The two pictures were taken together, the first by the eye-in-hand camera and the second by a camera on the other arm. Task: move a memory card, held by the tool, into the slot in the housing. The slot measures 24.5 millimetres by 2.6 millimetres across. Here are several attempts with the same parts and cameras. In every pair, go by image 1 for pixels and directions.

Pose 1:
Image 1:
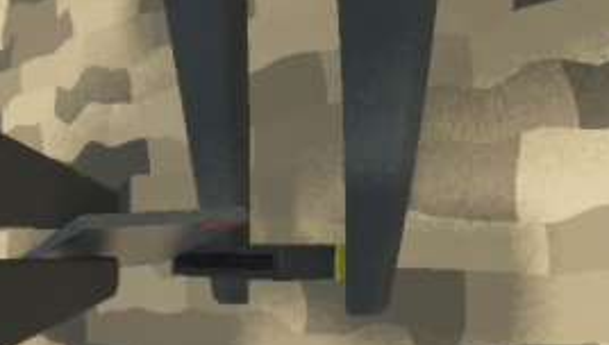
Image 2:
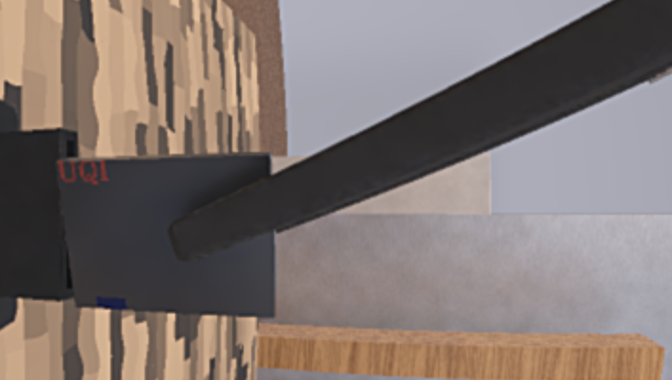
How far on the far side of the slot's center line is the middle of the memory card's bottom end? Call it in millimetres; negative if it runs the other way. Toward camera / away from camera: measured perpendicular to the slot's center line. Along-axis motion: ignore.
+3.1

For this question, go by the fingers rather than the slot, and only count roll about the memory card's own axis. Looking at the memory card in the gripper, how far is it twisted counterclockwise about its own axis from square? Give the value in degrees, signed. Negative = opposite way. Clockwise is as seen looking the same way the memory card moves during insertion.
+19
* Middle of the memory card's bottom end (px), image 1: (201, 236)
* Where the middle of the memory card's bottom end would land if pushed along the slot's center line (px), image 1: (209, 236)
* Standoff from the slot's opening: 1.7 mm

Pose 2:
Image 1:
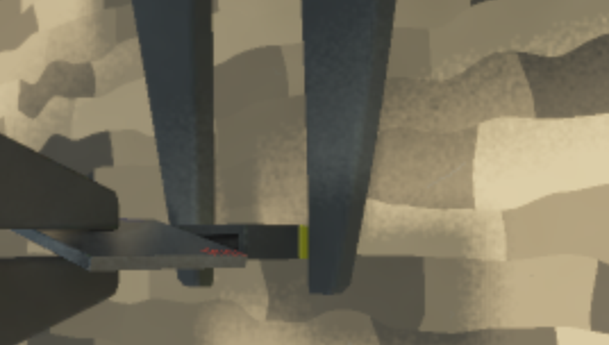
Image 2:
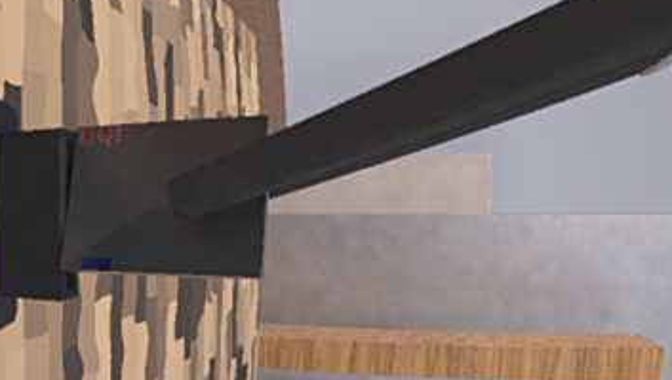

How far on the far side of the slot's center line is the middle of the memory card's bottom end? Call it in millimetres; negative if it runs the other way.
-2.7

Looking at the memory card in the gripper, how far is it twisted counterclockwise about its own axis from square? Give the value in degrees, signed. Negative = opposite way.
-15
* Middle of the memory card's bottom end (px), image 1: (198, 241)
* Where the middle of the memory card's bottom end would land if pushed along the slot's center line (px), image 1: (198, 241)
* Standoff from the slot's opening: 0.2 mm

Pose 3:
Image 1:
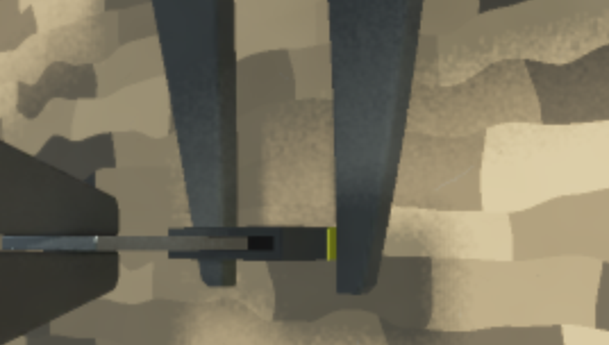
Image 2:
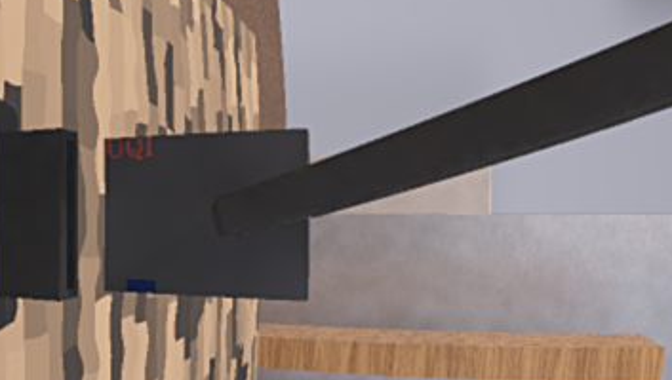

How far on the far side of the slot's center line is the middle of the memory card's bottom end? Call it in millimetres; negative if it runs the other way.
0.0

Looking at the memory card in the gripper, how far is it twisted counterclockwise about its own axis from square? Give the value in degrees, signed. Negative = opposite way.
0
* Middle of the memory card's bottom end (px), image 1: (195, 243)
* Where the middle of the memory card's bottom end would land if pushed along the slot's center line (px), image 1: (220, 243)
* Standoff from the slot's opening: 6.4 mm

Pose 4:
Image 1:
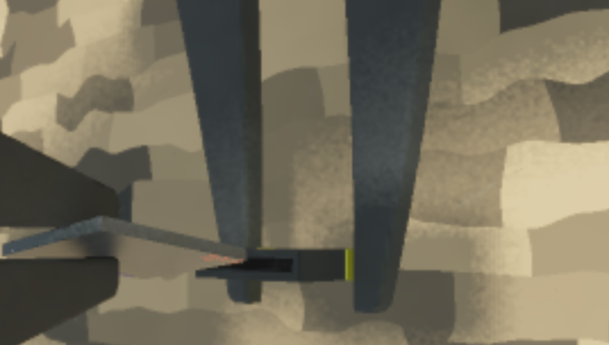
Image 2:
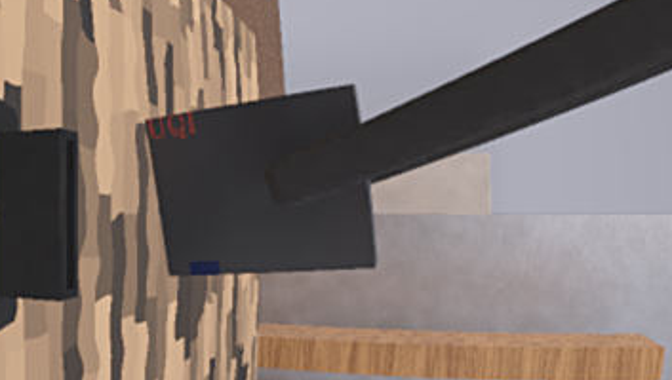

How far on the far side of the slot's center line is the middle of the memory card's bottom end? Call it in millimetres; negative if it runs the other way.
-2.5

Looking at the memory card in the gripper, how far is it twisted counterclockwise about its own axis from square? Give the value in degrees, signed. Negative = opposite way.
+9
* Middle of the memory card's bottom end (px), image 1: (192, 265)
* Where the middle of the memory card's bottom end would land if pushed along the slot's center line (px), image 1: (253, 263)
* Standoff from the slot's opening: 15.5 mm

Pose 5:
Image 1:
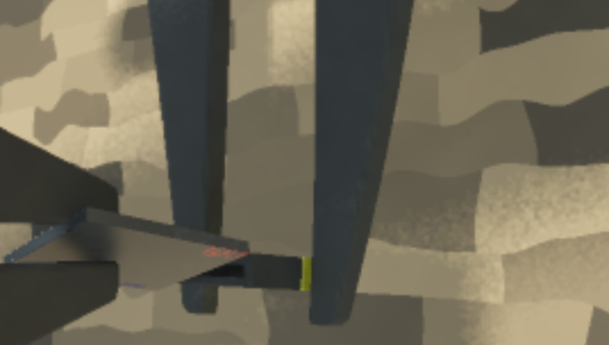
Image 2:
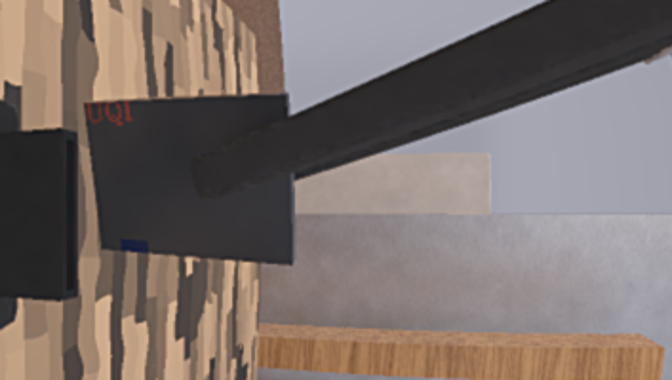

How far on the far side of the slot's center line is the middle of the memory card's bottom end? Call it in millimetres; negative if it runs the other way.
-6.1

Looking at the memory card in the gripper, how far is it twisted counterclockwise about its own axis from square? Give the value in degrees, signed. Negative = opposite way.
+17
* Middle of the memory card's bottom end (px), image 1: (200, 268)
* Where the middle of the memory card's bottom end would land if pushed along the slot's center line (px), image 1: (218, 269)
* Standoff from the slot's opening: 4.5 mm

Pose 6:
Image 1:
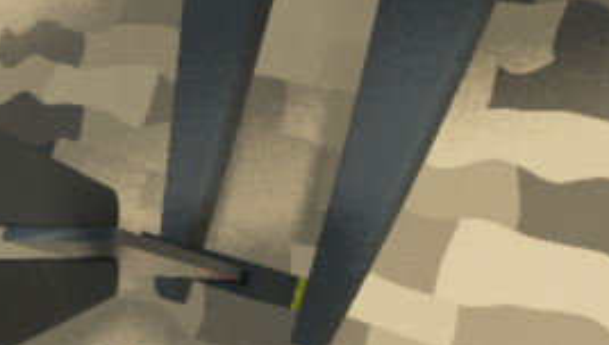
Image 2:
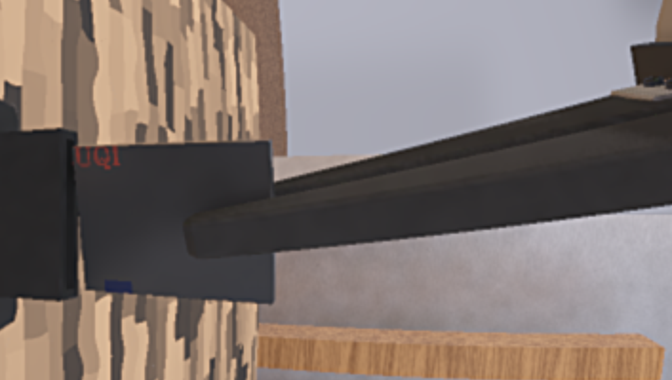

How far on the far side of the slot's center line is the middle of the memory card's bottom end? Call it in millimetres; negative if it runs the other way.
+0.8

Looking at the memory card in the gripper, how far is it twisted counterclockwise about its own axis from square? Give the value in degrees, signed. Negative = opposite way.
-1
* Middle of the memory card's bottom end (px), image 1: (183, 271)
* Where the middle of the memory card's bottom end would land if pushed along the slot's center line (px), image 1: (186, 272)
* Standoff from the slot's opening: 0.9 mm
